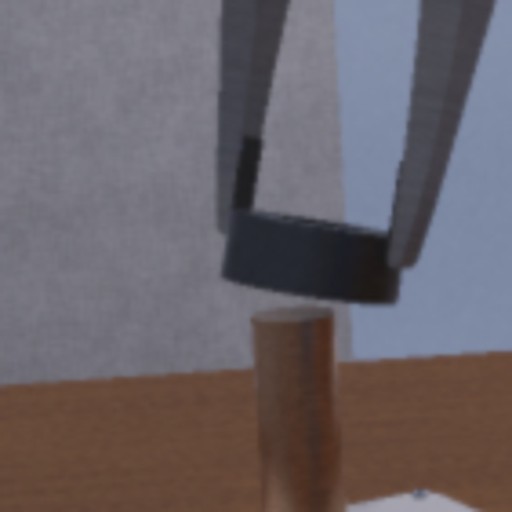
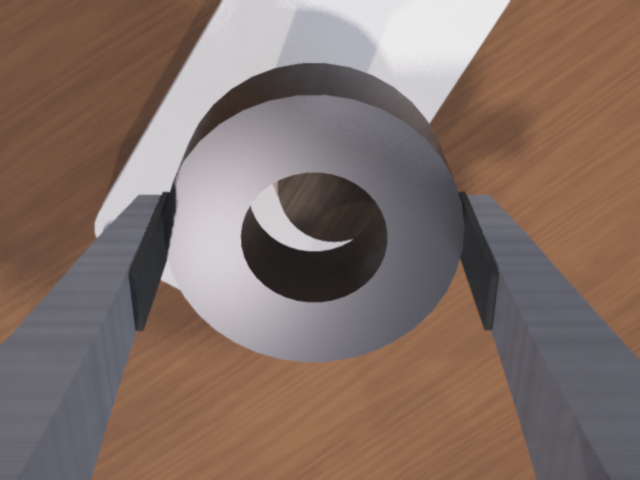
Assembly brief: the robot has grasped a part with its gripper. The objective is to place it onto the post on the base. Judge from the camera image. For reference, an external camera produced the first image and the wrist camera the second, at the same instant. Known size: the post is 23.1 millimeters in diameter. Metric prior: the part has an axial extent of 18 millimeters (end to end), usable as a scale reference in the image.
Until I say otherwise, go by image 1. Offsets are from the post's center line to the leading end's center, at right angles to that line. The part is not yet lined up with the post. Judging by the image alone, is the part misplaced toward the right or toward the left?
Toward the right
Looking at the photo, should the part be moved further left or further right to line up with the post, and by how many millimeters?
Further left, 4.6 mm
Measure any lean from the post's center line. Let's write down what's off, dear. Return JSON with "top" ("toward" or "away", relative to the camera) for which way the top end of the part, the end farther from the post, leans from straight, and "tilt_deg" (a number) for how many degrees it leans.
{"top": "away", "tilt_deg": 4.9}
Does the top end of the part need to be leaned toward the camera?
Yes
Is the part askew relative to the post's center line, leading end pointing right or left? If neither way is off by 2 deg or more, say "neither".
left
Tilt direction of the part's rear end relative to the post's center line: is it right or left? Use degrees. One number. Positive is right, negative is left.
+12.3
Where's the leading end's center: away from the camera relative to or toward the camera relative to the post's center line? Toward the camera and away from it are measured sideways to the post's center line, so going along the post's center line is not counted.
toward
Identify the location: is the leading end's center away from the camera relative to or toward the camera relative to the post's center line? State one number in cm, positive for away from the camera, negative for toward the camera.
-0.29
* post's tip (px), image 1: (293, 313)
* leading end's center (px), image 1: (308, 290)
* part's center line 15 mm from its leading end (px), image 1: (317, 235)
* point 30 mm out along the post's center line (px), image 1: (287, 203)
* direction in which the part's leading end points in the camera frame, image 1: [-0.15, 0.99, -0.06]
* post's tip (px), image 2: (337, 184)
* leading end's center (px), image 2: (314, 193)
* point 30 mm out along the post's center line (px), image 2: (369, 227)
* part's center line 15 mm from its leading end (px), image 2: (314, 230)
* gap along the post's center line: 0.66 cm
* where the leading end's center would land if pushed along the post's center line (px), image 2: (309, 185)
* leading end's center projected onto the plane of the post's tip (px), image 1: (310, 314)
